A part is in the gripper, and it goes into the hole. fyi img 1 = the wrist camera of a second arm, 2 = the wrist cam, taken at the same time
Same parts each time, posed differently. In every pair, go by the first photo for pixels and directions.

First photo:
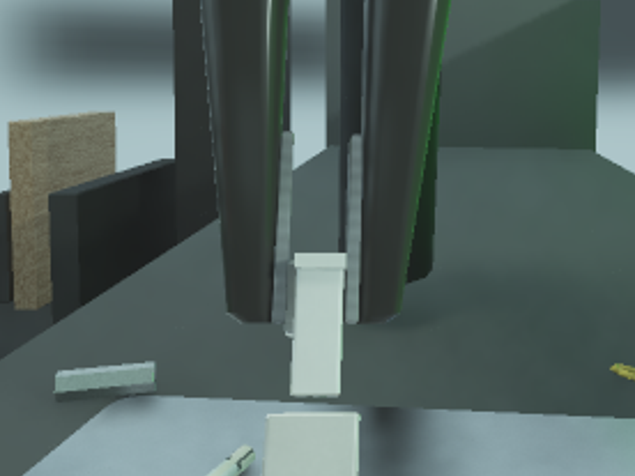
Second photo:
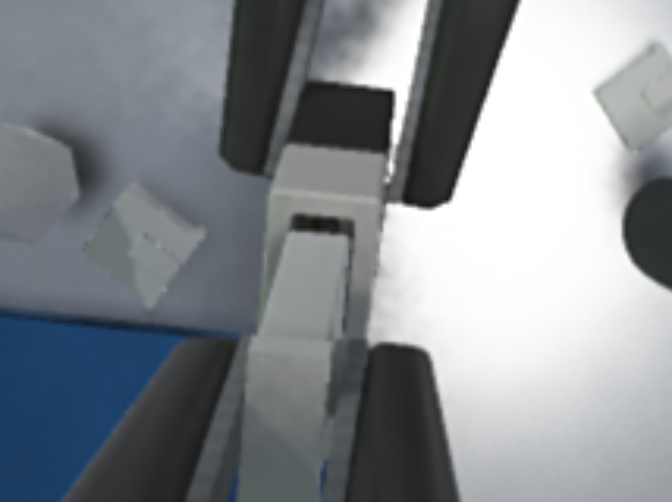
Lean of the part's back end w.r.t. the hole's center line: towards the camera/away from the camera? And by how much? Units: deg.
towards, 3°

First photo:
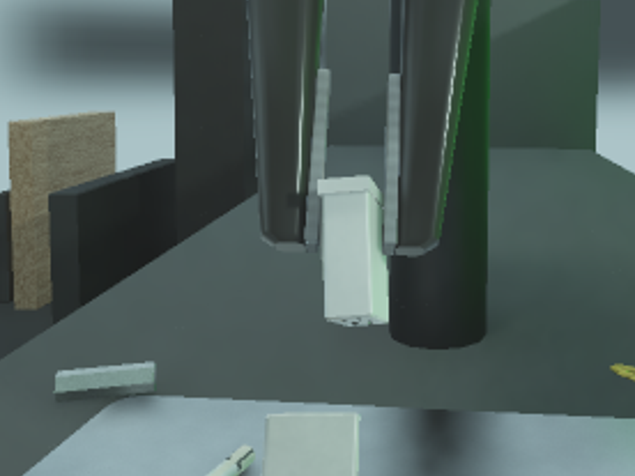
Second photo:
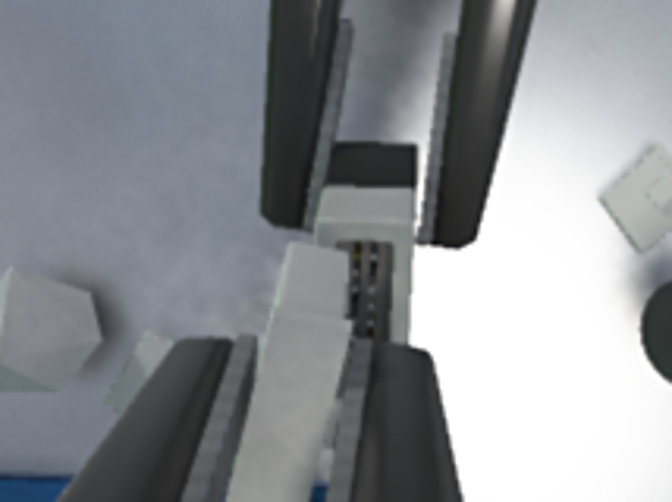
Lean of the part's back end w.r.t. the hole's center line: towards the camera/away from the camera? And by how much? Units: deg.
towards, 5°

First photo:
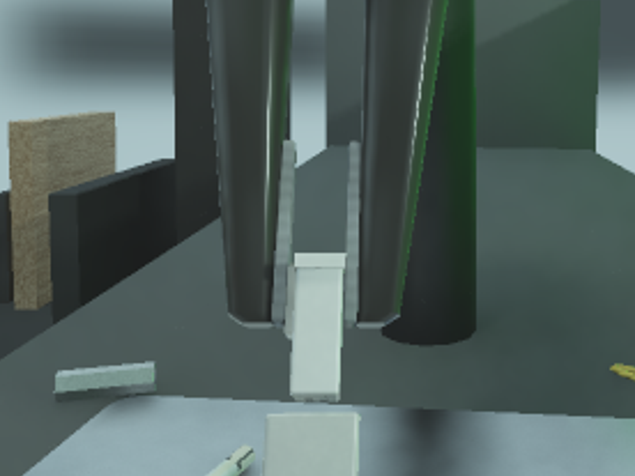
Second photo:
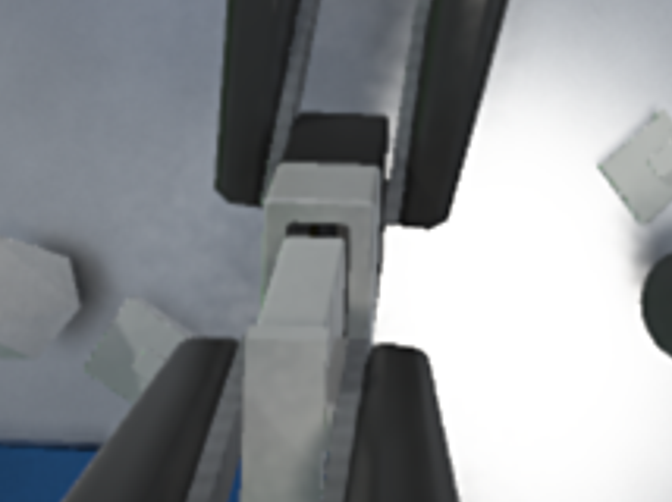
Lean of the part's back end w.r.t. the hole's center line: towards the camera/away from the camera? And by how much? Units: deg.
0°

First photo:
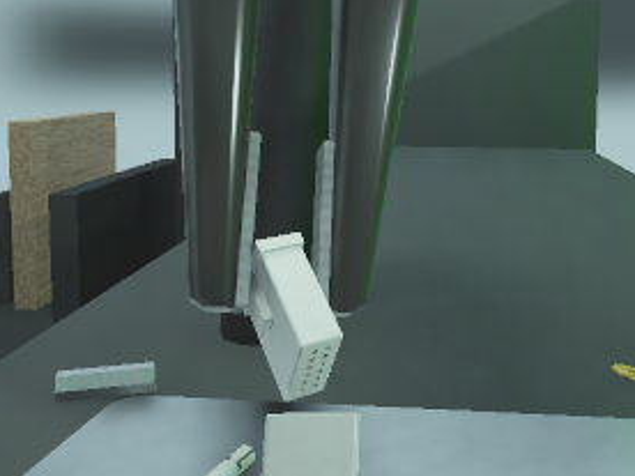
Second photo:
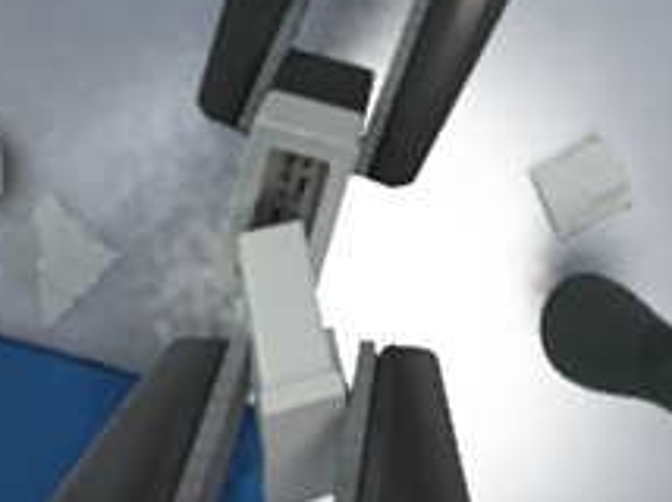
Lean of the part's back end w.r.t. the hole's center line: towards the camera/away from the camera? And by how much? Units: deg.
away, 22°

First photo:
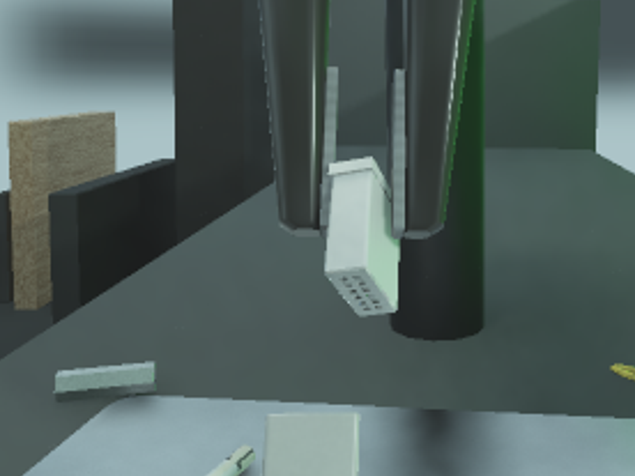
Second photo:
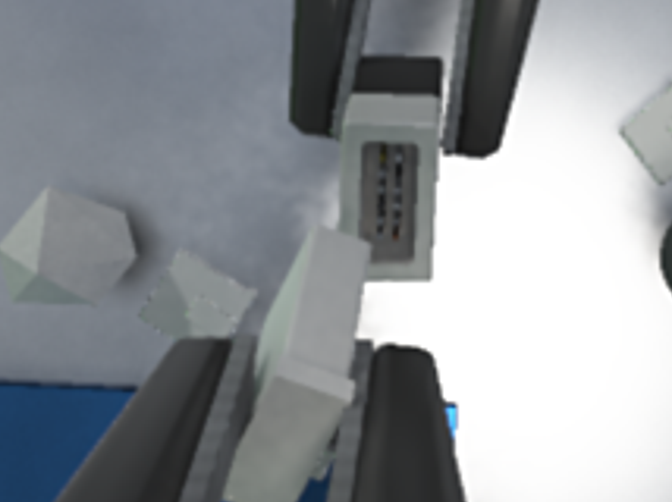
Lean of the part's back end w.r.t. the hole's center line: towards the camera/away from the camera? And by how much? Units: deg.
away, 16°
